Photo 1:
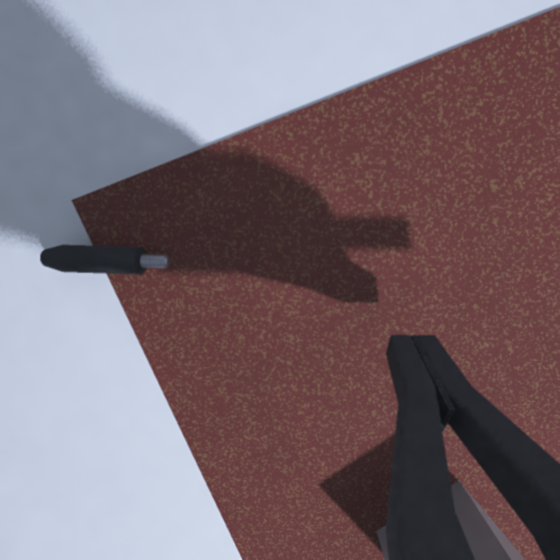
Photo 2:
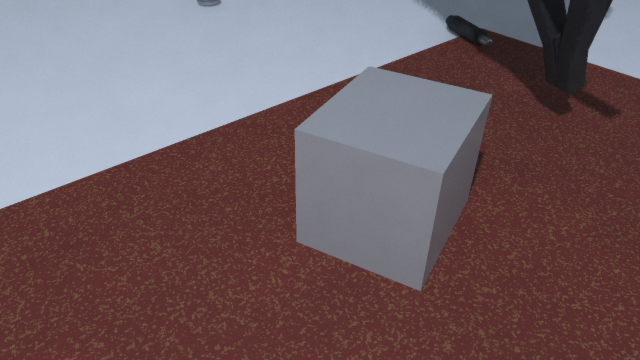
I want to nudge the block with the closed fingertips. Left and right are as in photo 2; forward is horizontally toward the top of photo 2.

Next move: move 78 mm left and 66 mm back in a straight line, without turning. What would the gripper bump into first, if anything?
The block
